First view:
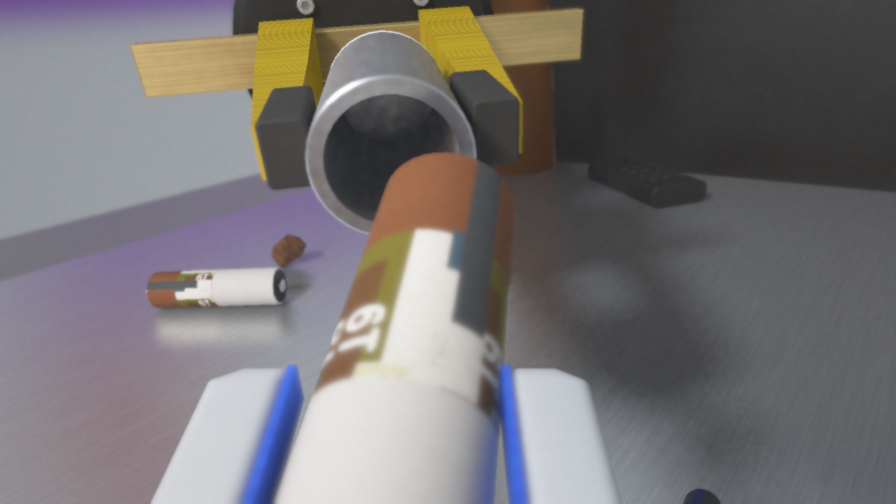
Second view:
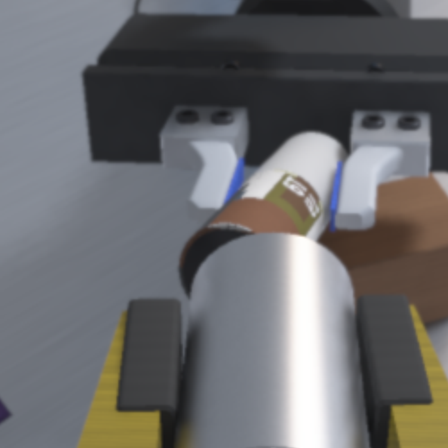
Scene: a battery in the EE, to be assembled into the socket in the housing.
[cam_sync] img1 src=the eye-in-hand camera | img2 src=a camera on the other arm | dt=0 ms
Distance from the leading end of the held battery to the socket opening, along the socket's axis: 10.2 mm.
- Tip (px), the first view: (449, 206)
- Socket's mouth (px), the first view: (392, 163)
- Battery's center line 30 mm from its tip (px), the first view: (410, 395)
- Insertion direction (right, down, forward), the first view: [-0.12, -0.48, 0.87]
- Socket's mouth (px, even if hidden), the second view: (272, 297)
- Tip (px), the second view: (228, 275)
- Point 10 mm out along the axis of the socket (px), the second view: (272, 260)
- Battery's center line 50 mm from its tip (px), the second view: (298, 190)
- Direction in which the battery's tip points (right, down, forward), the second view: [-0.23, 0.23, -0.94]
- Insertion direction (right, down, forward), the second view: [0.02, 0.48, -0.87]
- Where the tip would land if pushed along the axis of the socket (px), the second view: (226, 314)
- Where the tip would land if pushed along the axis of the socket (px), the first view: (441, 179)
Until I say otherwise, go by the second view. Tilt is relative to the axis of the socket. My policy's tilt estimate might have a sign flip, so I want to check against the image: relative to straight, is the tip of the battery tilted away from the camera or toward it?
The tip is tilted toward the camera.
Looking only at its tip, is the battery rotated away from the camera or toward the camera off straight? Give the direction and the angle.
Toward the camera, 14°
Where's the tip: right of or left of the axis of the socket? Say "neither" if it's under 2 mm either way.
Left
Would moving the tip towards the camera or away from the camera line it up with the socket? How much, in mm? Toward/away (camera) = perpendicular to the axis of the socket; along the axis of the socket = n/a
Towards, 3.5 mm
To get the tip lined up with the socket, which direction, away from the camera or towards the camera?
Towards
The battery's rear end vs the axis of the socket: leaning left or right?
Right
